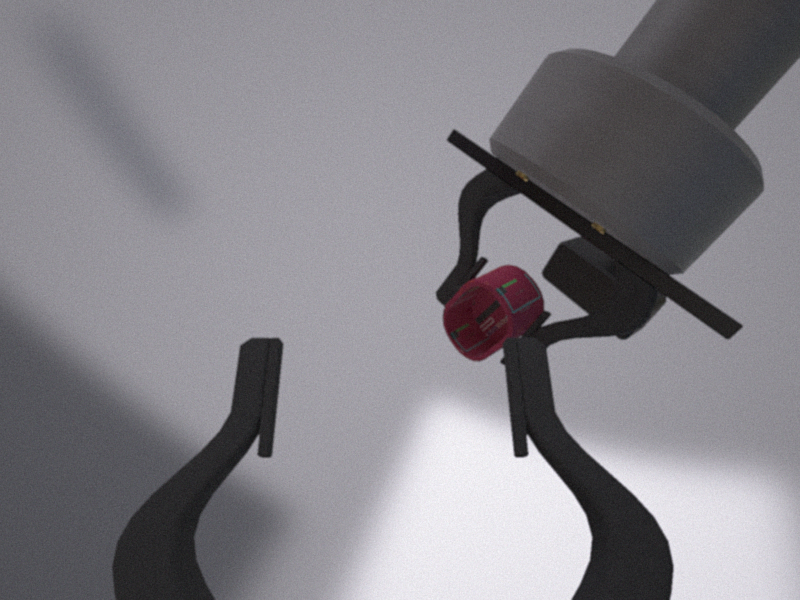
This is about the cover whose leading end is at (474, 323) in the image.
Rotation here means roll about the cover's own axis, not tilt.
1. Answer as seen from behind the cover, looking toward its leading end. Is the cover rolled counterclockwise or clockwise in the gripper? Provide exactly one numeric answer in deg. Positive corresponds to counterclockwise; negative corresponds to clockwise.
+17
